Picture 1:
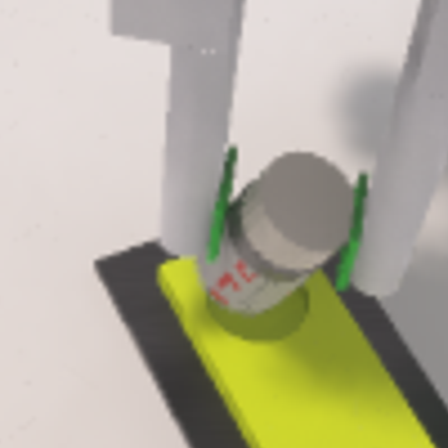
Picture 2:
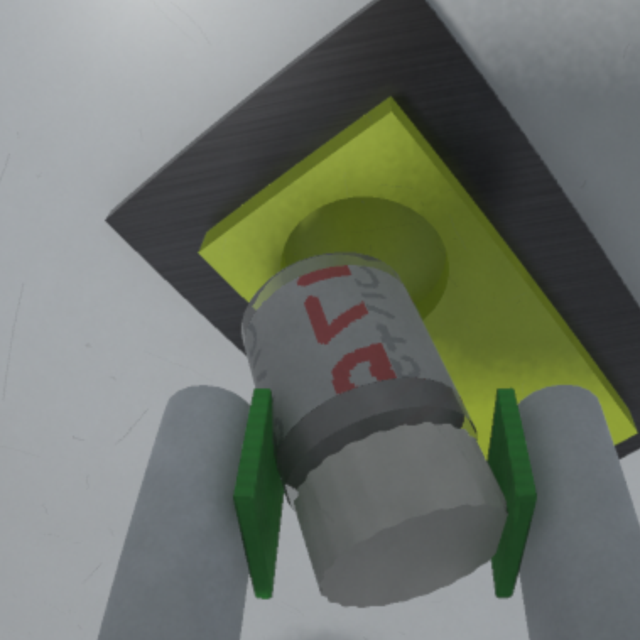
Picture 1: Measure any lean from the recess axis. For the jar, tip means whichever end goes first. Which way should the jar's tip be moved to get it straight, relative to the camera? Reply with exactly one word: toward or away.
toward

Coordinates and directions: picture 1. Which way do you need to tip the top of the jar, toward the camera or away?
away

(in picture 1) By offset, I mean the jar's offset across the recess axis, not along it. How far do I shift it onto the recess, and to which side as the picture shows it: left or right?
6.7 mm to the right

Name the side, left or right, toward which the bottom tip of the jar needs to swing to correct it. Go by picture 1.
right
